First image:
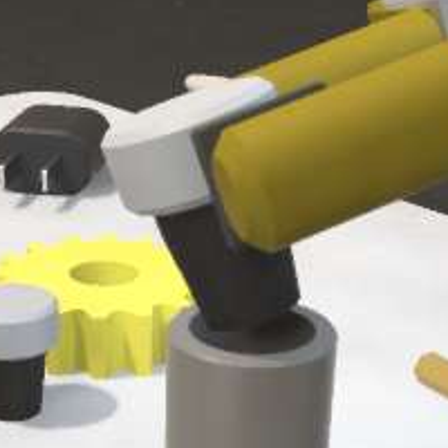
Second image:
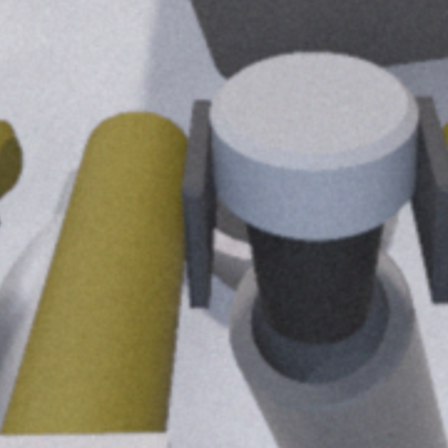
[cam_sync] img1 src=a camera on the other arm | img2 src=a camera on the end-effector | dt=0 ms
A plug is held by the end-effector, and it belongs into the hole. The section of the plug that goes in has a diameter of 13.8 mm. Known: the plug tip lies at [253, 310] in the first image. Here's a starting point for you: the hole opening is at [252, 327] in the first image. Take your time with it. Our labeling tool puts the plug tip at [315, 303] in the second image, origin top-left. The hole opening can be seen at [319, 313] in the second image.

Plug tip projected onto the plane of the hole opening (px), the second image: [319, 313]
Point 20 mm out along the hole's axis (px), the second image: [278, 200]
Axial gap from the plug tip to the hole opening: 2.1 mm
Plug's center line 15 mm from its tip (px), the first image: [210, 184]
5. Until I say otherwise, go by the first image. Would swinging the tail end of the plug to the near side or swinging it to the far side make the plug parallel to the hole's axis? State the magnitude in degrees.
4.7° to the near side
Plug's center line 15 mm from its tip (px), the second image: [314, 179]
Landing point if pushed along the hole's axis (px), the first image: [252, 327]
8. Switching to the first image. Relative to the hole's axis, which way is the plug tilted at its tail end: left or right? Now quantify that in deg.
20.8° left
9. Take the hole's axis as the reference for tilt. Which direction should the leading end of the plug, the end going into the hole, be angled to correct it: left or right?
left
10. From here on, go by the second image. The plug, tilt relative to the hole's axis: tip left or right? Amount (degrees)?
15.4° left
